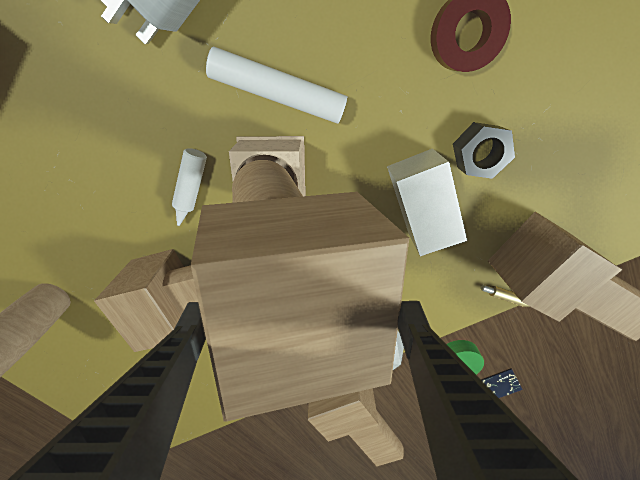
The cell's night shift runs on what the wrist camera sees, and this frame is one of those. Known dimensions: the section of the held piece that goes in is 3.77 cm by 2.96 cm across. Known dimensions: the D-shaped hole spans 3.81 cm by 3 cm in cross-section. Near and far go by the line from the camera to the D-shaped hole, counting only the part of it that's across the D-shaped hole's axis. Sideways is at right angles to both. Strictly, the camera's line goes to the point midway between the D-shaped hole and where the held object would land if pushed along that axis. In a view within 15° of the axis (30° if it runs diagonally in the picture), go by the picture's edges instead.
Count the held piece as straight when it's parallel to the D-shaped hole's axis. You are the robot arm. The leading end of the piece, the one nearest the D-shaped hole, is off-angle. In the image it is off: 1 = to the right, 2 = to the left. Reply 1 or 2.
2
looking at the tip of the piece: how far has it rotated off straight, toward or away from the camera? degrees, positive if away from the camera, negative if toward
+8.4°
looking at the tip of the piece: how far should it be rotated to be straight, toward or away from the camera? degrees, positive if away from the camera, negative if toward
-8.4°
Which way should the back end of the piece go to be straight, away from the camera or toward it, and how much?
Away from the camera, 8.4 degrees.
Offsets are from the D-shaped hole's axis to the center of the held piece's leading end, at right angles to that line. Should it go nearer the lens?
Yes
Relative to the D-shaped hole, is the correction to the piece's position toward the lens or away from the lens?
Toward the lens
